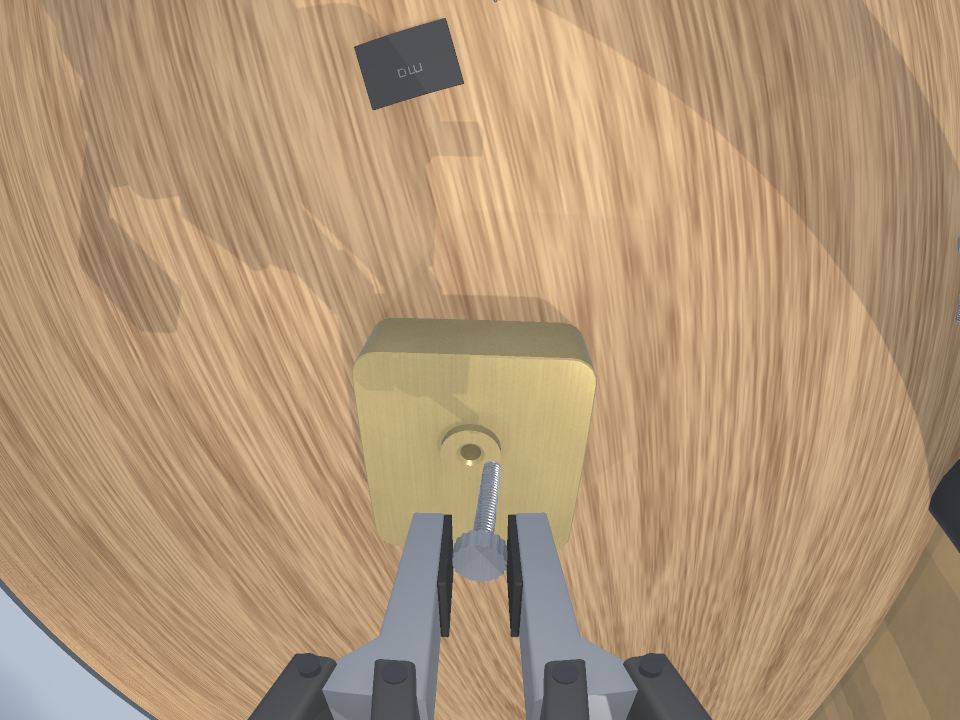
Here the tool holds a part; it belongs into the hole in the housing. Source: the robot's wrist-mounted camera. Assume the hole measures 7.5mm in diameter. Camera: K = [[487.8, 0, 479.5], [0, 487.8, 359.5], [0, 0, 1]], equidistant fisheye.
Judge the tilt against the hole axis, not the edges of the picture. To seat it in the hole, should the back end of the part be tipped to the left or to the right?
right
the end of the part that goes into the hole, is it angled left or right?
right
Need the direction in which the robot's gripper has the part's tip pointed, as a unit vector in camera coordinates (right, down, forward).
[0.10, -0.40, 0.91]
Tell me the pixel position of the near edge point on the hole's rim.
(470, 446)
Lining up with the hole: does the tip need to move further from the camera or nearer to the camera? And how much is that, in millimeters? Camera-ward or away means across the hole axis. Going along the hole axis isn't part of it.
further, 7 mm
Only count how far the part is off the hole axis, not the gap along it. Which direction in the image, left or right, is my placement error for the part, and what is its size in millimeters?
Right, 8 mm
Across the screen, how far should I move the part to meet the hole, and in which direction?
8 mm to the left
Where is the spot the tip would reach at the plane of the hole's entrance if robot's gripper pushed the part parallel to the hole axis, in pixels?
(493, 439)
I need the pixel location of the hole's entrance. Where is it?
(470, 454)
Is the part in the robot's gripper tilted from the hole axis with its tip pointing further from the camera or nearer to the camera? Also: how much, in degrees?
further, 3.9 degrees
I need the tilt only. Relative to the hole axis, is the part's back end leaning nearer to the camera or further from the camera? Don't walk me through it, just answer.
nearer
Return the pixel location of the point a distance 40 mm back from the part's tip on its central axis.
(479, 557)
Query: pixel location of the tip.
(492, 467)
